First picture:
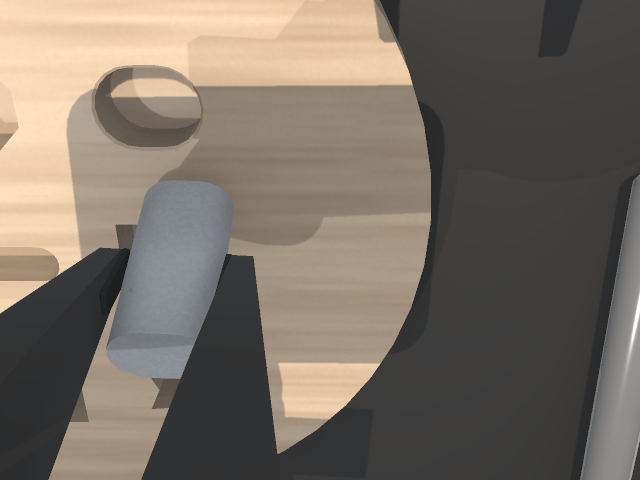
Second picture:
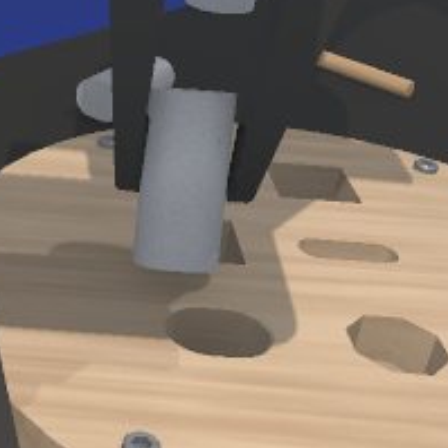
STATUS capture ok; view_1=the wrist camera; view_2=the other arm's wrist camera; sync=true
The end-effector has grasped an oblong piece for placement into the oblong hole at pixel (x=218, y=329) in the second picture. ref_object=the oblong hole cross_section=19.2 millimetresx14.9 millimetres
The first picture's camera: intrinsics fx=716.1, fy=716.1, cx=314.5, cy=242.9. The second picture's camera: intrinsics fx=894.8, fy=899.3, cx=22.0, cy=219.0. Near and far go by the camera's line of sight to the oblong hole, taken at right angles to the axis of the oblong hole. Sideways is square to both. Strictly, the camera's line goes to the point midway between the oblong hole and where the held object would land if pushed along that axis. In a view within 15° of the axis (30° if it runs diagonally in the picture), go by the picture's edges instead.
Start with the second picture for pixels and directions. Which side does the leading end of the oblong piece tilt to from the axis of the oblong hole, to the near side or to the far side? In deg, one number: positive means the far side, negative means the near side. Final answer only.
-18
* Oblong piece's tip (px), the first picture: (189, 205)
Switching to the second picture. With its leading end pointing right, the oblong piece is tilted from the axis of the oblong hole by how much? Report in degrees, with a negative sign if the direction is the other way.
5
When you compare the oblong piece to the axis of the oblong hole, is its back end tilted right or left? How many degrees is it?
Left, 5°
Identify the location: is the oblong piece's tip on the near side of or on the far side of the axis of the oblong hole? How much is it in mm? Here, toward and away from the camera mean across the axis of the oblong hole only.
Far side, 16 mm
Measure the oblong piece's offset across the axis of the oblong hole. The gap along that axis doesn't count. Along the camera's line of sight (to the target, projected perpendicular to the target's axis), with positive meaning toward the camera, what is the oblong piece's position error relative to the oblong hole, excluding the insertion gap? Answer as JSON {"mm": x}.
{"mm": -16}
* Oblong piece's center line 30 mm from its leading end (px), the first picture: (164, 335)
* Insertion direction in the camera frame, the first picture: [0.03, -0.49, 0.87]
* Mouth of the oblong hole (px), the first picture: (147, 109)
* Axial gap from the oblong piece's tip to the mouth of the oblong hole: 2 mm
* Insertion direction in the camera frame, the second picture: [-0.07, 0.87, 0.49]
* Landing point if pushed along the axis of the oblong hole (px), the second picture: (173, 273)
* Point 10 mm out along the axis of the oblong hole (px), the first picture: (133, 128)
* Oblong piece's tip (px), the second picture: (174, 264)
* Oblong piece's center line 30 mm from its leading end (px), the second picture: (190, 111)
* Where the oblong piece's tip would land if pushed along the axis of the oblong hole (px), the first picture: (191, 200)
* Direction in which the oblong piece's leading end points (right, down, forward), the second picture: [-0.07, 0.98, 0.19]
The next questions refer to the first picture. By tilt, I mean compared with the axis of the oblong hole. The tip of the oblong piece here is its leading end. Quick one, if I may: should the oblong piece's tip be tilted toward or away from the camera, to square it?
Away
